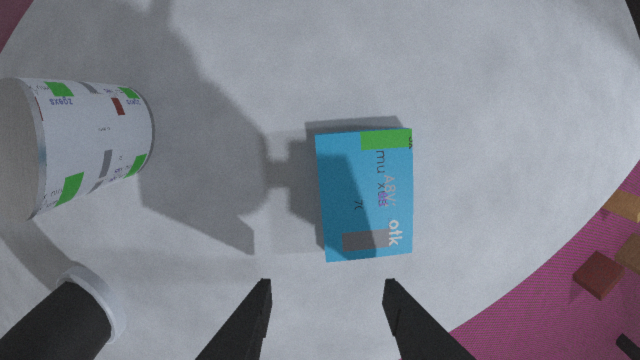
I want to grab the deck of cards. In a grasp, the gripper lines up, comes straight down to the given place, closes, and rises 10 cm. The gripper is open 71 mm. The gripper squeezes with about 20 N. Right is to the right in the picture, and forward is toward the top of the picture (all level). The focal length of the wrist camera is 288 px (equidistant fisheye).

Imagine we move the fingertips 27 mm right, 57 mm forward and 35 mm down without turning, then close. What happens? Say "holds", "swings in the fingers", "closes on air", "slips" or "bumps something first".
holds

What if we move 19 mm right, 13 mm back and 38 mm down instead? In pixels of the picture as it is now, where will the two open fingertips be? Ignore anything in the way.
[304, 278] and [394, 276]

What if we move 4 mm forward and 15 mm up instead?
[268, 301] and [389, 300]

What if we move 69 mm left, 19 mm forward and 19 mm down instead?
[179, 247] and [277, 254]
